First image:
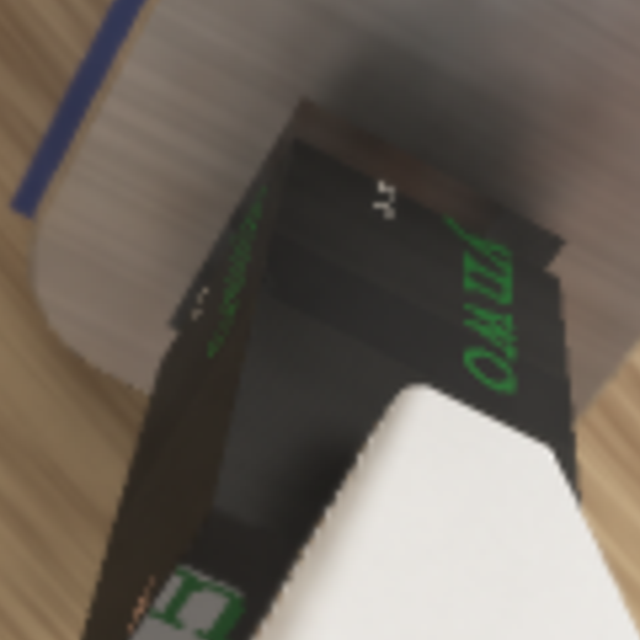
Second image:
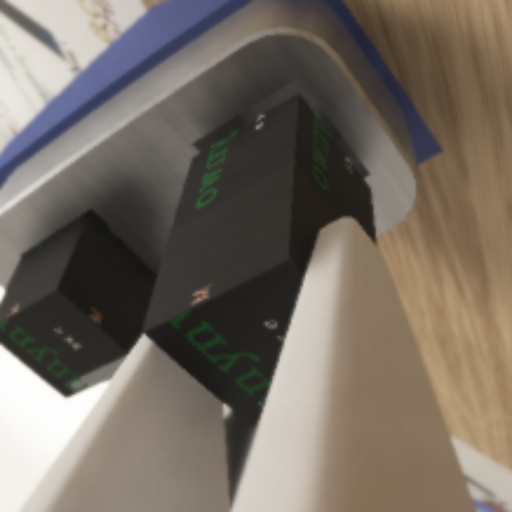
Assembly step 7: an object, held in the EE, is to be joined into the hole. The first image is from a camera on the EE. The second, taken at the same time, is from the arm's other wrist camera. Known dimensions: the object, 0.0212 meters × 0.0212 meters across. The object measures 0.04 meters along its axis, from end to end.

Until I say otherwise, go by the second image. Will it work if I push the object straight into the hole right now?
Yes. It's lined up and straight, so slide it straight in.
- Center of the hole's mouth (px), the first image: (362, 283)
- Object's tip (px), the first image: (355, 319)
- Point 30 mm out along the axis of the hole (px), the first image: (332, 542)
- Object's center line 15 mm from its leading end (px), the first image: (340, 442)
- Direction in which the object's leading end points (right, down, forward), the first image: [0.00, -0.54, 0.84]
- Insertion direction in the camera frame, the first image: [0.00, -0.53, 0.85]
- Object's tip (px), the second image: (282, 172)
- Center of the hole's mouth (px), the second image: (281, 159)
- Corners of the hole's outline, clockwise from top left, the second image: (191, 143), (298, 77), (370, 174), (267, 230)
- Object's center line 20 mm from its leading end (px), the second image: (275, 248)
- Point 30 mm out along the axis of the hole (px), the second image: (271, 275)
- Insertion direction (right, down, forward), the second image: [0.00, -0.54, 0.84]
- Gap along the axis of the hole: 4.5 mm
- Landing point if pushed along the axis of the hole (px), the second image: (283, 158)
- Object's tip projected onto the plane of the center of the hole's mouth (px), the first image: (359, 287)
